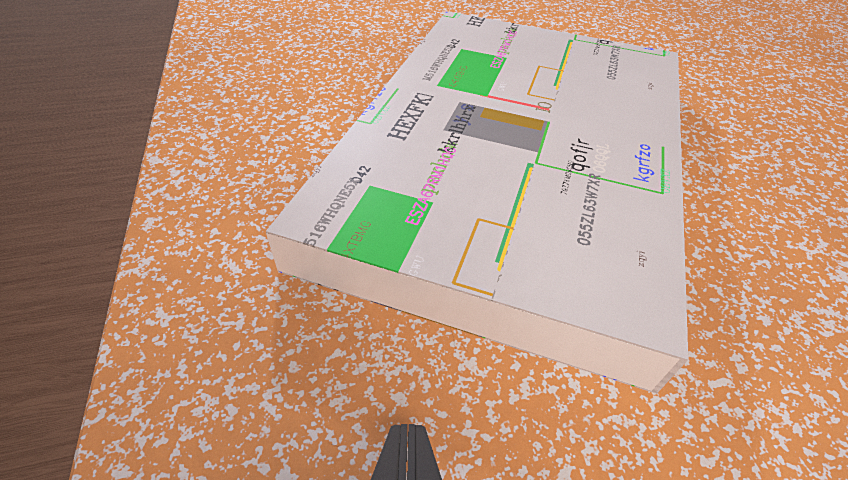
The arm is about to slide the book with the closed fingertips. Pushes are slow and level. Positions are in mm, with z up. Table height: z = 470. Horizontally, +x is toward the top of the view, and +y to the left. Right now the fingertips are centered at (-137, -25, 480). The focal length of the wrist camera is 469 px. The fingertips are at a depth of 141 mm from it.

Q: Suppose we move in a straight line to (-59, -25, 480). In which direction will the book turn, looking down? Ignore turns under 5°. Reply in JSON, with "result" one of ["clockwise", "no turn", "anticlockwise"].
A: {"result": "clockwise"}

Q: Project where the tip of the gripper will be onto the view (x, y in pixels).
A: (410, 239)

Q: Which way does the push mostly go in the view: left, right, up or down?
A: up

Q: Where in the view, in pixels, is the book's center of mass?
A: (517, 140)

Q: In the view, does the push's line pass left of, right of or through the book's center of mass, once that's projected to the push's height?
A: Left of it
